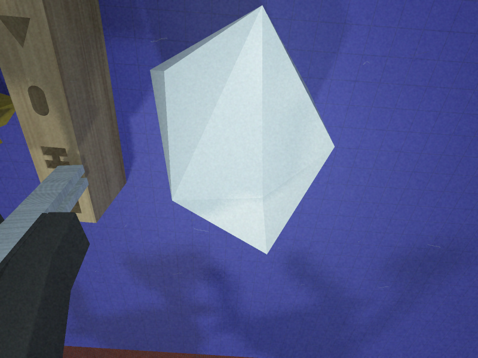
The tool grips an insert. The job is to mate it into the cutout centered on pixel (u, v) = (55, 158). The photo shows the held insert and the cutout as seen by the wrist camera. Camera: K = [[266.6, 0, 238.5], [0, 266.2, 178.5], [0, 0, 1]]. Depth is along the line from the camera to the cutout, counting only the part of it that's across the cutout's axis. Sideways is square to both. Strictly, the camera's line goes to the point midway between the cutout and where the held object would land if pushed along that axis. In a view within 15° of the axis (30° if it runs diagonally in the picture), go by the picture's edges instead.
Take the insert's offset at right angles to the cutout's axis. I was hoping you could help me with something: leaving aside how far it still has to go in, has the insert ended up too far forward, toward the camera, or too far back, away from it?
forward
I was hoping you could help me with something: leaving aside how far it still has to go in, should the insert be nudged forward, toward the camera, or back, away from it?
back
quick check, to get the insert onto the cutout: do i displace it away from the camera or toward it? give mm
away from the camera, 2.0 mm
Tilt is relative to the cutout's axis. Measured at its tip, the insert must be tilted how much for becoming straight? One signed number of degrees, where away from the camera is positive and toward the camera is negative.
-8°
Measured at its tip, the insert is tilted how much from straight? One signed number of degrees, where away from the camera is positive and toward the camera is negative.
+8°
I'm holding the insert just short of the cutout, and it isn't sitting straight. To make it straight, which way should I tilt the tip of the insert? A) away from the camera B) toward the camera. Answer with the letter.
B
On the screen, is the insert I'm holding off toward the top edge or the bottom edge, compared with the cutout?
bottom
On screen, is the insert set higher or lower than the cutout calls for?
lower
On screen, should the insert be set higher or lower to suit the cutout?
higher
